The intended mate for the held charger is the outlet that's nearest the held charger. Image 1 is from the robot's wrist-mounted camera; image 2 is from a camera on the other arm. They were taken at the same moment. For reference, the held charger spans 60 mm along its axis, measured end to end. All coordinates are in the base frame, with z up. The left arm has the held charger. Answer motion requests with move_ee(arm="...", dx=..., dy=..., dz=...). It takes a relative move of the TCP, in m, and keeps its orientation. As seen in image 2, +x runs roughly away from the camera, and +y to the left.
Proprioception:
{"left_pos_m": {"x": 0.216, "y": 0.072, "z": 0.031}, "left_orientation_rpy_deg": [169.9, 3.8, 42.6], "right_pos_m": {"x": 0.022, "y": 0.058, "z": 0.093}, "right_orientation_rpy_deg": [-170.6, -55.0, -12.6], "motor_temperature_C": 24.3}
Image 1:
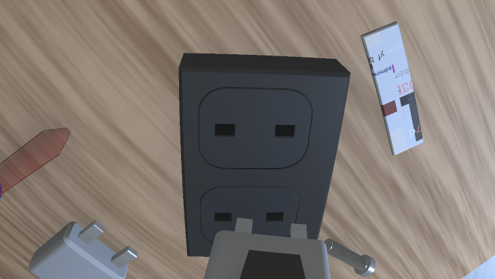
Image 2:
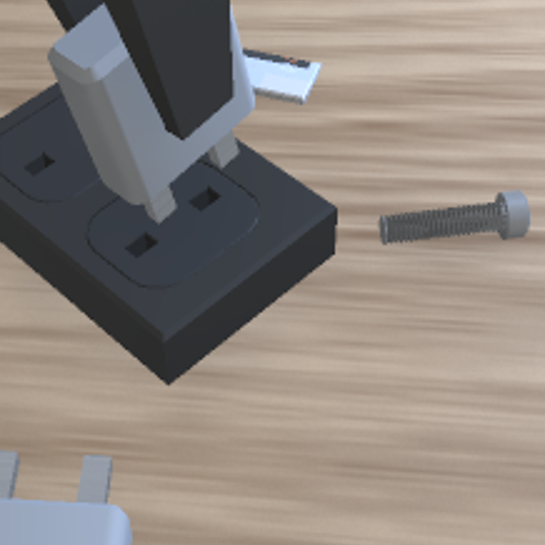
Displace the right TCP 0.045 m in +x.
move_ee(arm="right", dx=0.045, dy=0.000, dz=0.000)

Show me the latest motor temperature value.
24.3 C
